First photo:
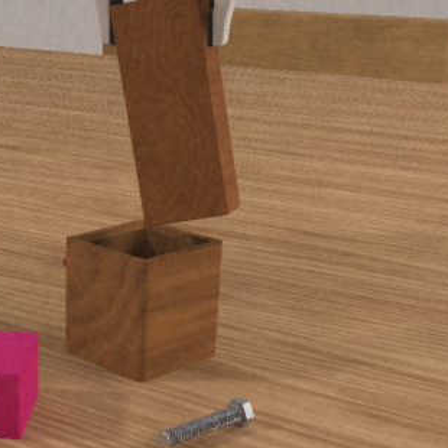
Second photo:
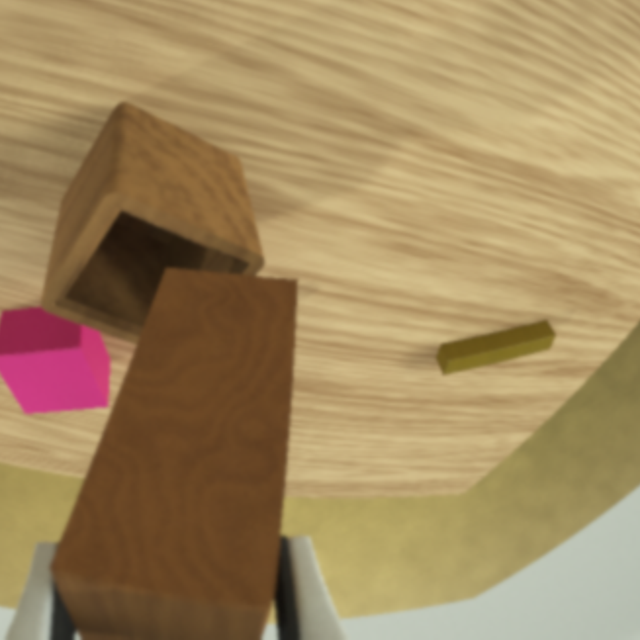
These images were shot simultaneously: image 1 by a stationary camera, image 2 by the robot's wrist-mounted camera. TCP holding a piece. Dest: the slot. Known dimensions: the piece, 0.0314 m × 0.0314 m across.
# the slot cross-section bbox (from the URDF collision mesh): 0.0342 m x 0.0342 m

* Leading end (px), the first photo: (194, 216)
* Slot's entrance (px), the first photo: (144, 239)
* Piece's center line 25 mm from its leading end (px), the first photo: (184, 151)
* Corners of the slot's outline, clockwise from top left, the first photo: (82, 238), (143, 223), (205, 241), (144, 257)
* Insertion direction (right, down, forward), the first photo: [-0.01, 0.93, 0.37]
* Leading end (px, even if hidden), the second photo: (229, 323)
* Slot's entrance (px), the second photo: (149, 285)
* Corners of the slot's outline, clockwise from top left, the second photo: (120, 214), (240, 266), (172, 343), (63, 302)
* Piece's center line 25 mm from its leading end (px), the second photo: (215, 394)
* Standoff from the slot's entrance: 11.7 mm
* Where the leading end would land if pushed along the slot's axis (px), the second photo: (224, 290)
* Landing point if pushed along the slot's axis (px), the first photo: (192, 246)
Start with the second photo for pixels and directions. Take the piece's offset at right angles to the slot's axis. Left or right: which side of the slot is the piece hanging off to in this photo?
right
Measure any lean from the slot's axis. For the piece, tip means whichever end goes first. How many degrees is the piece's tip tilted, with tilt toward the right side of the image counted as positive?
13°
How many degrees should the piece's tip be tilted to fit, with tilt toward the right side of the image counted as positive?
-13°
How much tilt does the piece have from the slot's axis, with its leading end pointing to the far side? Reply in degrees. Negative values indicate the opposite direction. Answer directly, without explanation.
+8
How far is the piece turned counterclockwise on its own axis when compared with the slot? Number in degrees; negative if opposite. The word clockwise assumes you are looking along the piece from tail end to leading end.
+32
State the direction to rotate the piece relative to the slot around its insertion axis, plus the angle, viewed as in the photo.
clockwise, 32°
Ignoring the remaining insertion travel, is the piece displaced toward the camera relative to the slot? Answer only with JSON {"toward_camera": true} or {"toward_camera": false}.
{"toward_camera": false}
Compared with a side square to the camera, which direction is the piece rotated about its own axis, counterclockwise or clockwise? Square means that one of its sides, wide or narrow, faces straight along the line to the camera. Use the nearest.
Counterclockwise
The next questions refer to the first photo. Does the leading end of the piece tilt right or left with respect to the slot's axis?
Right
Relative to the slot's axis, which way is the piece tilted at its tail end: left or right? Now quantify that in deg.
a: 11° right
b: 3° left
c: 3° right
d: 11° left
d
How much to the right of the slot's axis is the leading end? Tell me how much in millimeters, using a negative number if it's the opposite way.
+19.0
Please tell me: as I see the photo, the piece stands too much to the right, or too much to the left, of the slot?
Too much to the right
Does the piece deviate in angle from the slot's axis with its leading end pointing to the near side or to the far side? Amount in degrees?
Near side, 10°
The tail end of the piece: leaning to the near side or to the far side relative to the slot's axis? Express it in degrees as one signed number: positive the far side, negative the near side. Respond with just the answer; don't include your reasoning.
+10
